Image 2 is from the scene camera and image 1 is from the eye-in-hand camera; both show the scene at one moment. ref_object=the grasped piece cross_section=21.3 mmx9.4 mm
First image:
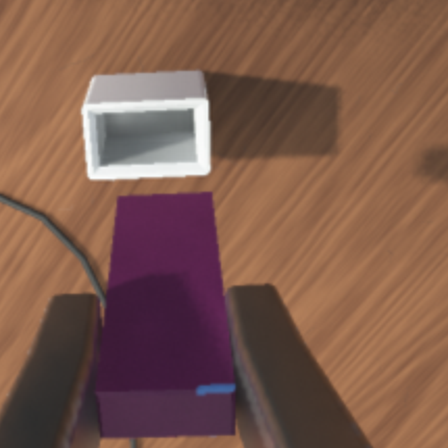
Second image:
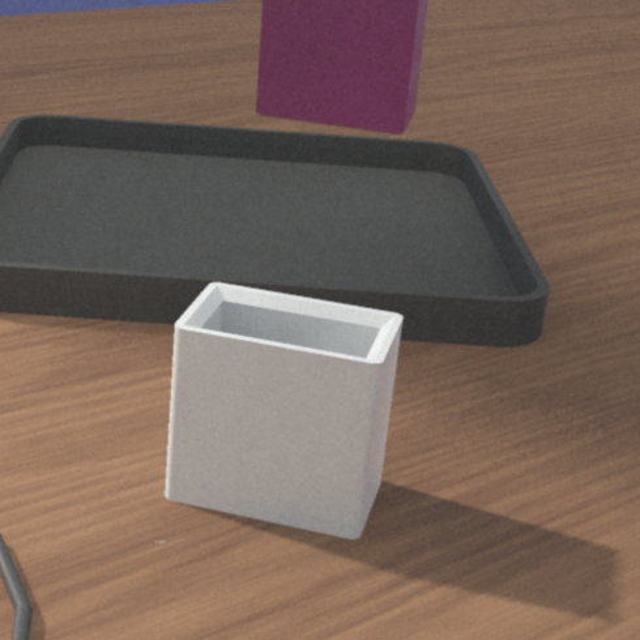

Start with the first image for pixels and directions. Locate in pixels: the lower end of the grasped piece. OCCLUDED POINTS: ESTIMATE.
(165, 211)

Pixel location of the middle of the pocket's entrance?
(147, 140)

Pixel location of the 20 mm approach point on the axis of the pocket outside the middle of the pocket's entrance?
(145, 166)

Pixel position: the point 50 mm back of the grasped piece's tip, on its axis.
(166, 340)

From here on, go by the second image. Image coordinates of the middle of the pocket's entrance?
(291, 320)

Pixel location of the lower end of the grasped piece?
(335, 116)

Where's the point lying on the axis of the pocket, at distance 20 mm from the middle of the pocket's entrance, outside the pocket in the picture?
(302, 200)

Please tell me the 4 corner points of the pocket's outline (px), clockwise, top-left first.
(223, 290), (382, 318), (365, 353), (197, 323)

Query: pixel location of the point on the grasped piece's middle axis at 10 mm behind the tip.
(341, 48)

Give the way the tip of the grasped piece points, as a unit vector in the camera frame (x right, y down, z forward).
[-0.05, 0.88, 0.47]

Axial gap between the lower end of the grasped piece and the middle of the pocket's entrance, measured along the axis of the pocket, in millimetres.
35.1 mm

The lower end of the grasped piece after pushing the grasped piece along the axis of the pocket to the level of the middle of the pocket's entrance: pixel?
(312, 339)

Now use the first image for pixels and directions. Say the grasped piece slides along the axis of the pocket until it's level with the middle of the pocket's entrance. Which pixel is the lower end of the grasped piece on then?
(165, 159)

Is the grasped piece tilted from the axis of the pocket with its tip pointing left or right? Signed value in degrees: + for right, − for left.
-0.3

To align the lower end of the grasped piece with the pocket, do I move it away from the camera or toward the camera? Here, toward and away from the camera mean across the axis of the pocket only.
toward

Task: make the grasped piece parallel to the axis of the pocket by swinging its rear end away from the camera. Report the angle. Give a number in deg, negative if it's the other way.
-3.8

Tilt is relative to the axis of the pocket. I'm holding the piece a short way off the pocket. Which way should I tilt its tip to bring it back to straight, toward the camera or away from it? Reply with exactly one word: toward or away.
away

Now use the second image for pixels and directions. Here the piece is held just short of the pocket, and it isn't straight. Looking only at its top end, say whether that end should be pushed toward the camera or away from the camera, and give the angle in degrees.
Away from the camera, 3.7°
